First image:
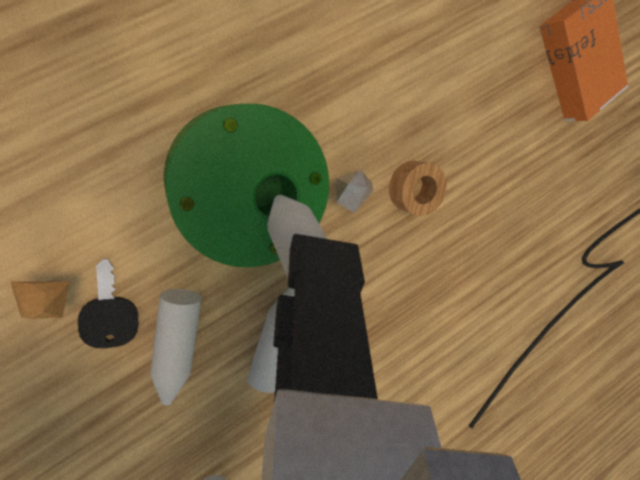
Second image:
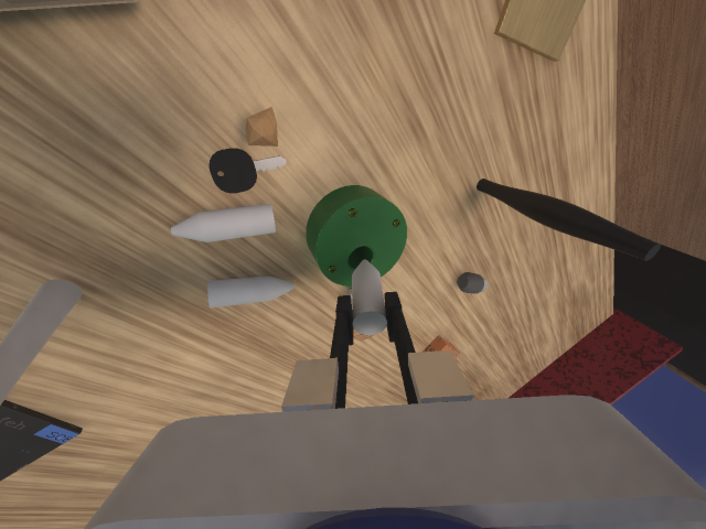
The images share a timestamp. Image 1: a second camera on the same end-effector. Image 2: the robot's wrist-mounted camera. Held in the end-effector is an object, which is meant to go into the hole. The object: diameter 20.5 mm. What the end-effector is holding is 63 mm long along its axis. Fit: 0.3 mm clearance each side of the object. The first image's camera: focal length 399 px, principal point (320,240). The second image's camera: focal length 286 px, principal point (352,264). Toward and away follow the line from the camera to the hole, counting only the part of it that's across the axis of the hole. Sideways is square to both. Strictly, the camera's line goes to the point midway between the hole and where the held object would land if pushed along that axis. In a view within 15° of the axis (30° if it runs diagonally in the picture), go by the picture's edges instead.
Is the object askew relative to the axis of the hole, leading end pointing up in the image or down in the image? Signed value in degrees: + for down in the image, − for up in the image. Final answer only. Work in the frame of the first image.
-21

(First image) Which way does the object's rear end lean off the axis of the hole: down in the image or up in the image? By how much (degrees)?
21° down
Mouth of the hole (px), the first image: (277,197)
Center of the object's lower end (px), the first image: (279,199)
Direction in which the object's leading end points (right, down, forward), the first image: [-0.34, -0.61, 0.72]
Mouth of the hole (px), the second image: (361,259)
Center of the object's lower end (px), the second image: (364,262)
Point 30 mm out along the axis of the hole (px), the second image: (378,279)
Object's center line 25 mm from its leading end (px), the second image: (366,282)
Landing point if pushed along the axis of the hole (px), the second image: (361,258)
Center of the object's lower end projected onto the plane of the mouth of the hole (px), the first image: (275,197)
